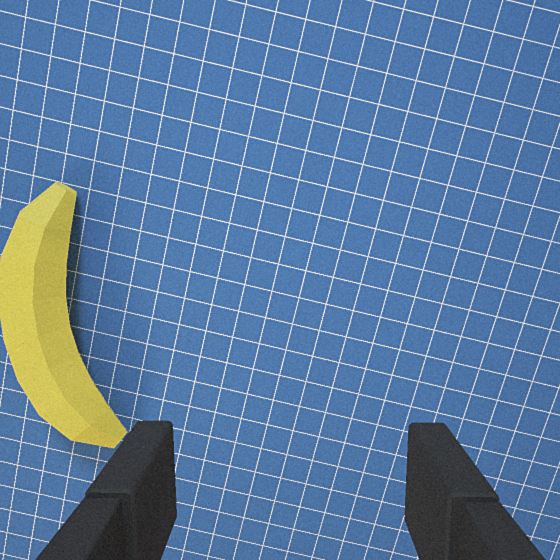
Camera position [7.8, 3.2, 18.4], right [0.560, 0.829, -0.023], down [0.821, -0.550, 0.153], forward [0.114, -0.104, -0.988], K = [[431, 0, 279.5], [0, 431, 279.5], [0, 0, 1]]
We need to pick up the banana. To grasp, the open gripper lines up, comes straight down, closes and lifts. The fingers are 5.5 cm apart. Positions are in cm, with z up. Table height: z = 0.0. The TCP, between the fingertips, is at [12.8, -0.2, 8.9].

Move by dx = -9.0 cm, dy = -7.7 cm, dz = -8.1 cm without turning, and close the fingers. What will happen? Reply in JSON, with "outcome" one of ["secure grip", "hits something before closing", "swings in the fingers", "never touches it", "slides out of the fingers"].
{"outcome": "secure grip"}
